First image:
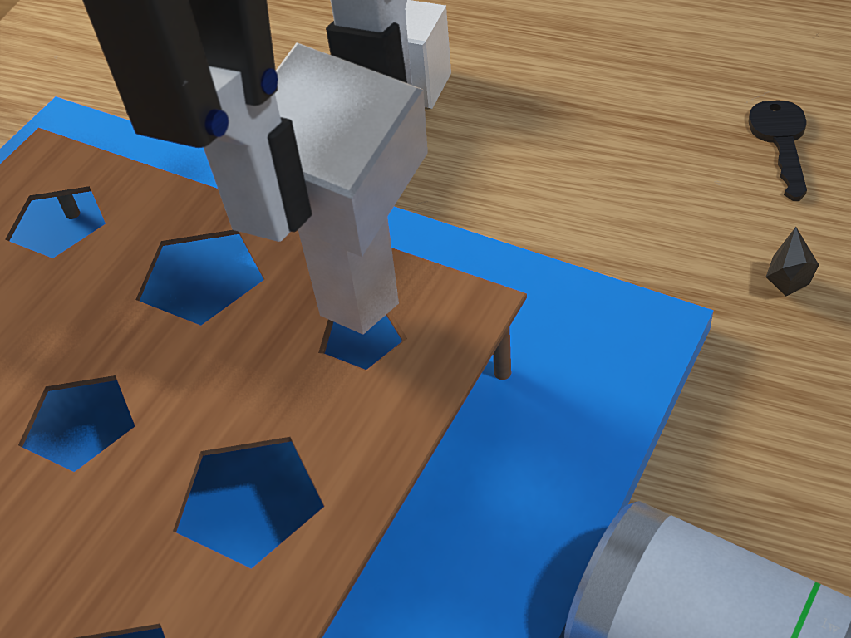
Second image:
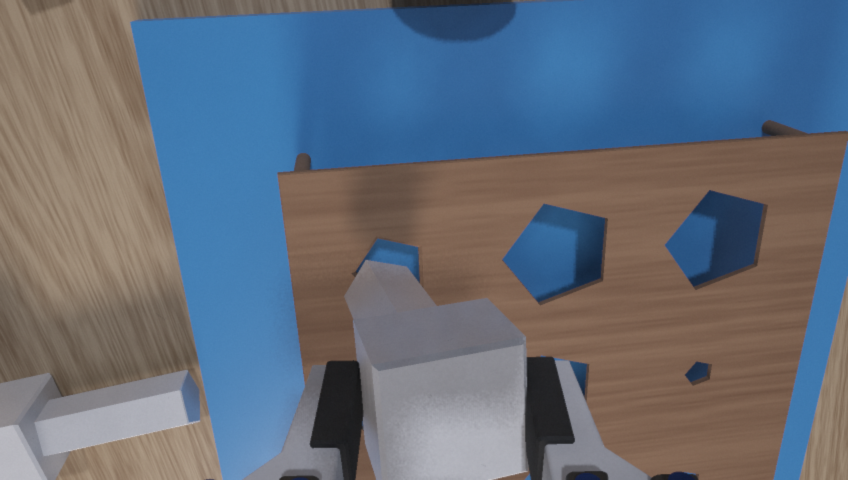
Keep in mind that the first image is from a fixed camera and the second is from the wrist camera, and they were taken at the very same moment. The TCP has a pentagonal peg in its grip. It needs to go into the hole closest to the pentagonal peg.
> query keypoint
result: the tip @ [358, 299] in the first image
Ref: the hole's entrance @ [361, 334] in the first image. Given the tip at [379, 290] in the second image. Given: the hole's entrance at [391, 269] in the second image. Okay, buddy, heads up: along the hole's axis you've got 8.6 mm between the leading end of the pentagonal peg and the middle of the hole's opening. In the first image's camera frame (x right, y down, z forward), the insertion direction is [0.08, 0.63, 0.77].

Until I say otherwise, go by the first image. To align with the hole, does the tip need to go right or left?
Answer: left

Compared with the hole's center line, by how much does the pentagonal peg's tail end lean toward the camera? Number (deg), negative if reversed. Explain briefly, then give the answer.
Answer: If it were straight, the pentagonal peg would be seen about 41° from end-on
It's seen about 31° from end-on
Its tail end leans 41 - 31 = 10° toward the camera, so its tip points away from the camera
Answer: 10

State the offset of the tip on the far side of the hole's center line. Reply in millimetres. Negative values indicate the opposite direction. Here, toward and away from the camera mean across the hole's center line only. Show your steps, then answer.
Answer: The first image: tip at [358, 299], hole at [361, 334]
The second image: tip at [379, 290], hole at [391, 269]
Let g be the gap along the axis, d the offset away from the first image's camera, and s the offset to the right in the first image
s ≈ 0.9 mm
In the first image it looks 9.1 mm out along the axis: 0.63 g + 0.77 d = 9.1
In the second image it looks -4.5 mm across the axis (right is positive): -0.84 d - 0.54 s = -4.5
Solving: g = 8.6 mm, d = 4.8 mm
Answer: 4.8

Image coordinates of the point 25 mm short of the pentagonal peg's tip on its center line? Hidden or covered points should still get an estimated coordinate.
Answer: [348, 247]

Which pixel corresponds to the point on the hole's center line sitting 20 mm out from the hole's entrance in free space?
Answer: [351, 284]

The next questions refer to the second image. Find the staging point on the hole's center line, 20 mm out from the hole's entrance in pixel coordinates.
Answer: [396, 300]

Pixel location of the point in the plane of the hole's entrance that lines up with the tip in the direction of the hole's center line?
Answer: [377, 277]

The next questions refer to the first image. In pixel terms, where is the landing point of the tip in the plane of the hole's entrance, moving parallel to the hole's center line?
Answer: [362, 320]

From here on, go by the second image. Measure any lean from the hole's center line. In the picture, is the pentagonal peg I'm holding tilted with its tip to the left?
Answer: Yes

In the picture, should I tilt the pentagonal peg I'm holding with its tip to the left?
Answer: No
